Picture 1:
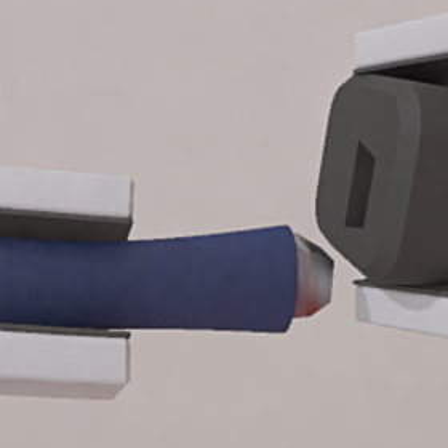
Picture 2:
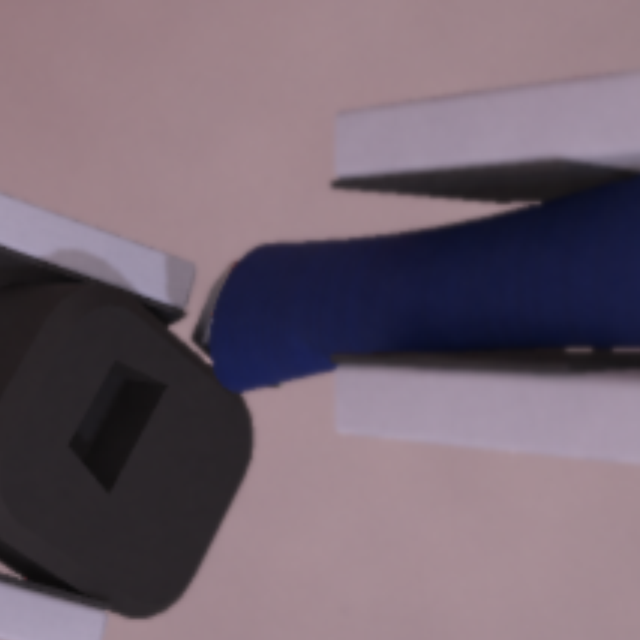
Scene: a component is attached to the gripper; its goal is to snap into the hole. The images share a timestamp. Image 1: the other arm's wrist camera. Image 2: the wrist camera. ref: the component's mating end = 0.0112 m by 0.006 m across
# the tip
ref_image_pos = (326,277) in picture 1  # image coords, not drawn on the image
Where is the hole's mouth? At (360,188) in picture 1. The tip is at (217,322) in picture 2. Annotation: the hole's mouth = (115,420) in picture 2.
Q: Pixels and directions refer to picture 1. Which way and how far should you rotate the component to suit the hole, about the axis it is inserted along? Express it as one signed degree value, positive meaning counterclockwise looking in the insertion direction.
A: -5°
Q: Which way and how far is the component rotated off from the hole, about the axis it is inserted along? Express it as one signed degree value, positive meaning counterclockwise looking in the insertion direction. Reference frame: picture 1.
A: +5°
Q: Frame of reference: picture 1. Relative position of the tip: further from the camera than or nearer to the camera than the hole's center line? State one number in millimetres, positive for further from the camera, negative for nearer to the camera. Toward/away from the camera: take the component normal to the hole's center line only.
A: 7.2
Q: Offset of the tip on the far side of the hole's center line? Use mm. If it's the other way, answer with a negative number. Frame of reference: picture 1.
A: 7.2
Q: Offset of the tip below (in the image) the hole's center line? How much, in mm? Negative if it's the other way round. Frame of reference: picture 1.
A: 11.7
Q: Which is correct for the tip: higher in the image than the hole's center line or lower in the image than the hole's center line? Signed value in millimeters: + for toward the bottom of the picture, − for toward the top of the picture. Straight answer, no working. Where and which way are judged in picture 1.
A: 11.7
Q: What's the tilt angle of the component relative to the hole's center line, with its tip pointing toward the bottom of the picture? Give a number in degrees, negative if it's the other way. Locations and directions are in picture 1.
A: -5
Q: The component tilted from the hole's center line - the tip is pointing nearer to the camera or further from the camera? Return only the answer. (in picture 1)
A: Further
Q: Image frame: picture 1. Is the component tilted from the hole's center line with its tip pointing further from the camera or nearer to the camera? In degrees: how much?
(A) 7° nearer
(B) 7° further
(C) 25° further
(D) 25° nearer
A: B
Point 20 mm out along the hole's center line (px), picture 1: (199,172)
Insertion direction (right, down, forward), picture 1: [0.94, 0.09, 0.33]
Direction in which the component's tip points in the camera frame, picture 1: [0.89, 0.01, 0.45]
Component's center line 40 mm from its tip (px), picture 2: (552,271)
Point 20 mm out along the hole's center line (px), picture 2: (270,444)
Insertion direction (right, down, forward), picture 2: [-0.68, -0.03, 0.74]
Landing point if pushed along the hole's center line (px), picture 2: (210,322)
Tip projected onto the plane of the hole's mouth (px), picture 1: (332,278)
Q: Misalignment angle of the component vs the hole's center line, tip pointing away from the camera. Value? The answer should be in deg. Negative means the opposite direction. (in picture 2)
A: 6
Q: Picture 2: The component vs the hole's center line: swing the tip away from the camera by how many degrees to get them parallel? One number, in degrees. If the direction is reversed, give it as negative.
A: -6
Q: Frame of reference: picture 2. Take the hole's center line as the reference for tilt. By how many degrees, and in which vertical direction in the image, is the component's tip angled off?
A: 6° down
